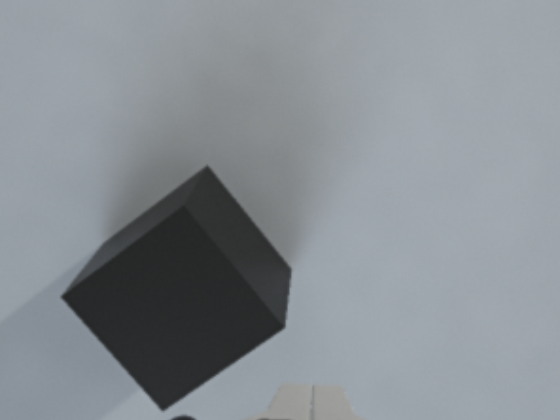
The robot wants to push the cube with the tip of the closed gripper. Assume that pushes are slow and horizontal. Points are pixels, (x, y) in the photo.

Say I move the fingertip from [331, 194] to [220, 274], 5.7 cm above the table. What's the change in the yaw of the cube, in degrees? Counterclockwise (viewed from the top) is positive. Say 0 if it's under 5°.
0
